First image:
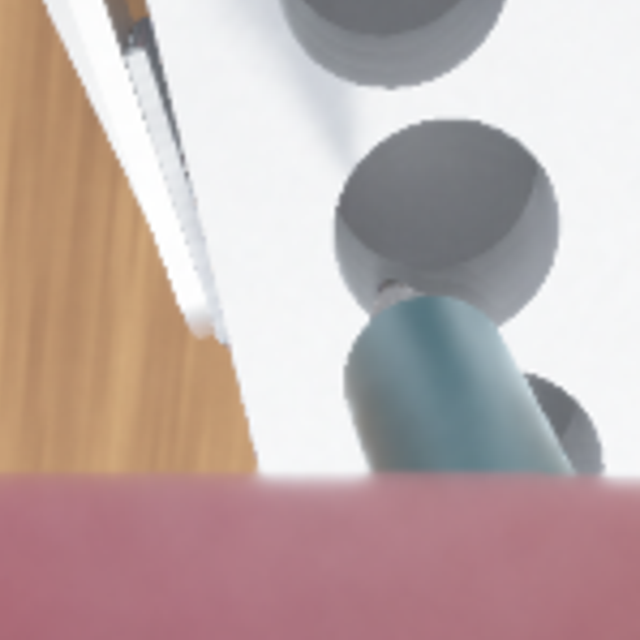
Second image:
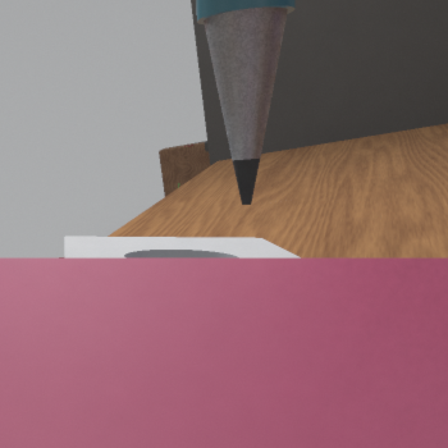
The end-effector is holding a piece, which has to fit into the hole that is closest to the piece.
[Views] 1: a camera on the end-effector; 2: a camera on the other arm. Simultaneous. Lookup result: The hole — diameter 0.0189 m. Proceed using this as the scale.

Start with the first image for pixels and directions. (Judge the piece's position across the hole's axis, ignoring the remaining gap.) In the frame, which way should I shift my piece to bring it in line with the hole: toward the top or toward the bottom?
top
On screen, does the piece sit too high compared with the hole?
No
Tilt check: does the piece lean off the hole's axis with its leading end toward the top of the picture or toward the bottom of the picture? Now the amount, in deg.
0.6° up
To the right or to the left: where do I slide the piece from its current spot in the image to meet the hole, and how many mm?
To the right, 5 mm
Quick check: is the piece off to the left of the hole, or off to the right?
It's off to the left.
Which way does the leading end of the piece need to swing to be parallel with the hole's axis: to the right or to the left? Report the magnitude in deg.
5.0° right
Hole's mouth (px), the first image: [445, 232]
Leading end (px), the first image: [388, 286]
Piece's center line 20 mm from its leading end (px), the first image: [419, 360]
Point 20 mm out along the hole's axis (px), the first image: [458, 296]
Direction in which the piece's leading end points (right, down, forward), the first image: [-0.01, -0.45, 0.89]
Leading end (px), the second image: [246, 204]
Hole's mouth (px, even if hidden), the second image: [202, 278]
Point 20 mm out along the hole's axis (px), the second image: [213, 130]
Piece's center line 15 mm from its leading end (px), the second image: [245, 90]
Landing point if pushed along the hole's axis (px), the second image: [240, 278]
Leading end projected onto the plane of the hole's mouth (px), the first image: [384, 253]
